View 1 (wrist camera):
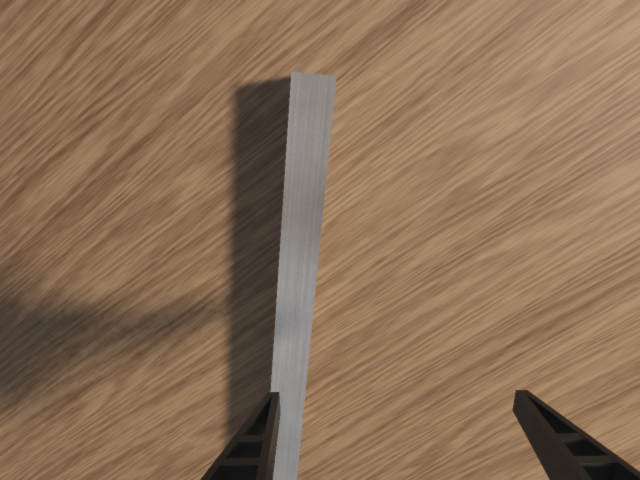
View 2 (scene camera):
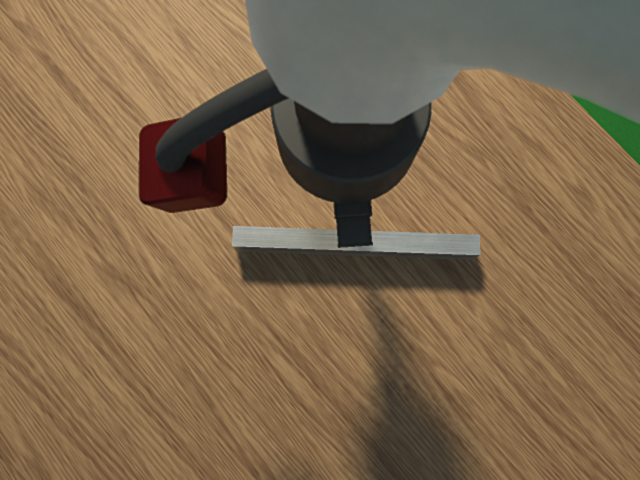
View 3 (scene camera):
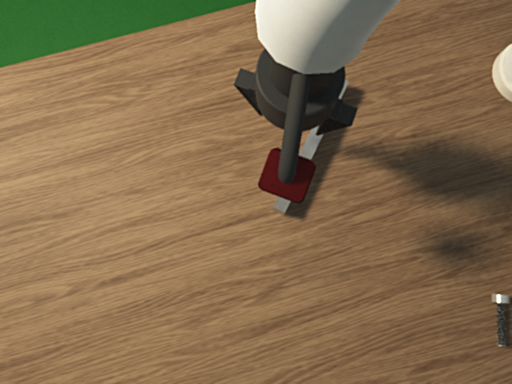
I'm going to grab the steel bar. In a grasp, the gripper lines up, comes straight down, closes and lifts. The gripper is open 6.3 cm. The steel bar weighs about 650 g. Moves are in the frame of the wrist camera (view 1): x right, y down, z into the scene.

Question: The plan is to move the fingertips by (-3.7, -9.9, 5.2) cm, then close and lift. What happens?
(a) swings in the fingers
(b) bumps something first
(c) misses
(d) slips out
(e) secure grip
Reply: a

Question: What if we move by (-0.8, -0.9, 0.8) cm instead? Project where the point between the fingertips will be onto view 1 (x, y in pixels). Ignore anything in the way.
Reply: (365, 358)

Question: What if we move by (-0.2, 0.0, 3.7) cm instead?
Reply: (371, 361)

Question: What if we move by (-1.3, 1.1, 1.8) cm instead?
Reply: (346, 415)

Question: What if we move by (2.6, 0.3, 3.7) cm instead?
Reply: (450, 369)

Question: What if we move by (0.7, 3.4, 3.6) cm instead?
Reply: (396, 457)

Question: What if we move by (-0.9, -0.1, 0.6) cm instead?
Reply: (361, 389)
